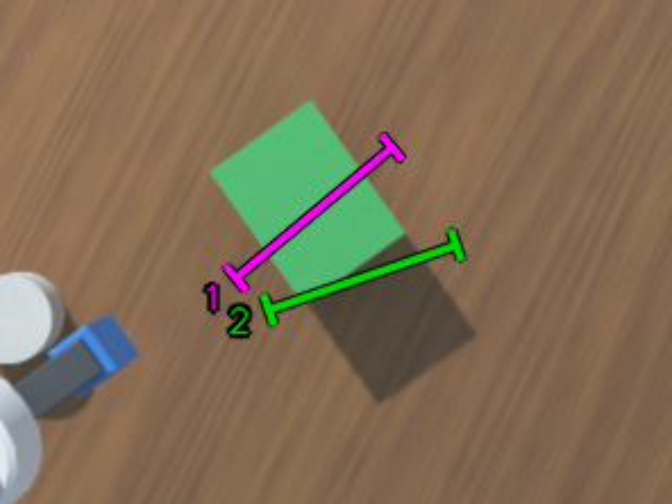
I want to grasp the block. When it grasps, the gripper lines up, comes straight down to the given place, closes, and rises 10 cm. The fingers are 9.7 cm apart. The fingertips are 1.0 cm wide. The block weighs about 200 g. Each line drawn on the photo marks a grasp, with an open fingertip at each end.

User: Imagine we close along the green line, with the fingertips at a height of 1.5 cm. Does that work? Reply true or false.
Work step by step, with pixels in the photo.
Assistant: Open fingertips: (268, 309) and (456, 245)
Way in: clear.
The fingers overlap it by 3.7 cm from their tips.
They meet a corner or a slope.
That's too steep for friction to hold.
Answer: false
